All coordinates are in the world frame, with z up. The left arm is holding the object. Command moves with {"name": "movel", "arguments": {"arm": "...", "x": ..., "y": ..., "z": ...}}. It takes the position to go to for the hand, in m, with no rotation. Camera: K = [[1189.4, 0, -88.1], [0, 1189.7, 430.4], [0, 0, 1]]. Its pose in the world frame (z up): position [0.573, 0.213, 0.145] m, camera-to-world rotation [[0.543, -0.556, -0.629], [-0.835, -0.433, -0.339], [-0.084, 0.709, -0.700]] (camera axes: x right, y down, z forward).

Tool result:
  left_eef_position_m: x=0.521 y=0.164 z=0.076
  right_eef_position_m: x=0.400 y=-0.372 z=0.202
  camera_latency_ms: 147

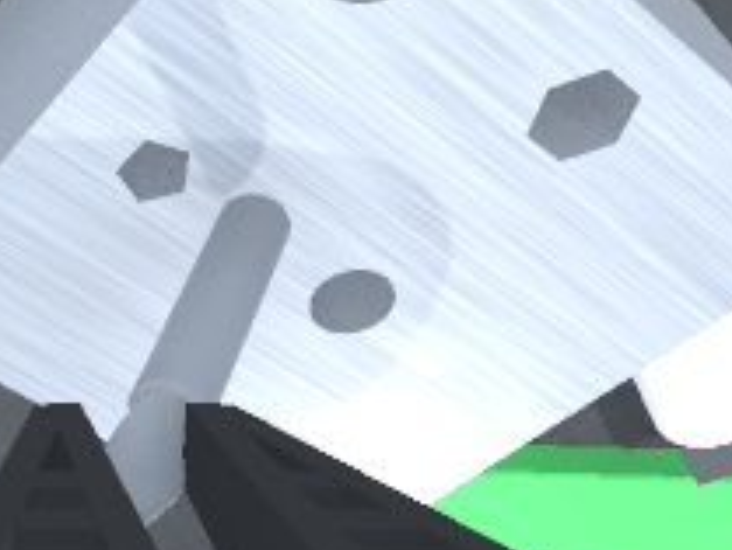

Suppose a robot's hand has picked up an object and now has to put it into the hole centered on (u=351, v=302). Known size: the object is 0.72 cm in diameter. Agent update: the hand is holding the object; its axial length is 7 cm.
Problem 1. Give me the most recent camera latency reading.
147 ms
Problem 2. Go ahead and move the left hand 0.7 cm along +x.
{"name": "movel", "arguments": {"arm": "left", "x": 0.528, "y": 0.164, "z": 0.076}}
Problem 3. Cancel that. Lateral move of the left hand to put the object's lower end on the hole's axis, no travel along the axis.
{"name": "movel", "arguments": {"arm": "left", "x": 0.518, "y": 0.147, "z": 0.076}}
